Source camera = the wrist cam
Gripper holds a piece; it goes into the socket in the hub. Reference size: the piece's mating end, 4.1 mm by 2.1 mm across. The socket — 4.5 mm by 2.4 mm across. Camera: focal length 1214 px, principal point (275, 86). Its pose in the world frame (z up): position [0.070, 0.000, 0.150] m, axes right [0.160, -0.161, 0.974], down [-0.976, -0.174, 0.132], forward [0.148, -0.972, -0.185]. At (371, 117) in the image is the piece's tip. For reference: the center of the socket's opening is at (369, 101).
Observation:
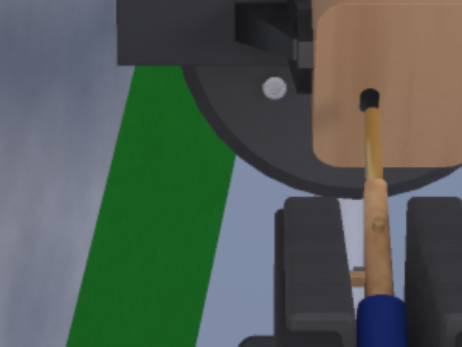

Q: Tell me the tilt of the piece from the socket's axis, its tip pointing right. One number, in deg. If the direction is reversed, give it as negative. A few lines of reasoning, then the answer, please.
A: Tip at (371, 117)
30 mm back along its center line: (379, 301)
If it were straight, that would be at (387, 297)
The difference has a component of 8.7 px left
At about 8.76 px/mm, that's 8.7 / 8.76 = 1.0 mm
Its rear end leans asin(1.0 / 30) = 2° that way, so its tip points right
Answer: 2
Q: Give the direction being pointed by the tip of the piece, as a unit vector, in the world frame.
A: [0.78, -0.60, -0.20]
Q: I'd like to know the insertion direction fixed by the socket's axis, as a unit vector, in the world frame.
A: [0.76, -0.61, -0.23]
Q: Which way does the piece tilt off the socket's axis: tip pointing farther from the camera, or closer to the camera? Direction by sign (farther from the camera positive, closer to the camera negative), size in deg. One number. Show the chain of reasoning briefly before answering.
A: If it were straight, the piece would be seen about 43° from end-on
It's seen about 45° from end-on
Its rear end leans 45 - 43 = 2° farther from the camera, so its tip points closer to the camera
Answer: -2
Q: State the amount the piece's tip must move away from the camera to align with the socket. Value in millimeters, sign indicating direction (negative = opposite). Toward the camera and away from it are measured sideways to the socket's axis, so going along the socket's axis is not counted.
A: 1.2
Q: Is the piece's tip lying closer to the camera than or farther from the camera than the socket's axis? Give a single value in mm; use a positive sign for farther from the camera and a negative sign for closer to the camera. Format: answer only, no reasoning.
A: -1.2
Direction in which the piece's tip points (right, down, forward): [0.03, -0.68, 0.73]
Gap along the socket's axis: 4.5 mm
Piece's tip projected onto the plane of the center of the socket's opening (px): (369, 94)
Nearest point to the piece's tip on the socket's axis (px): (371, 124)
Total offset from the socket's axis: 1.2 mm
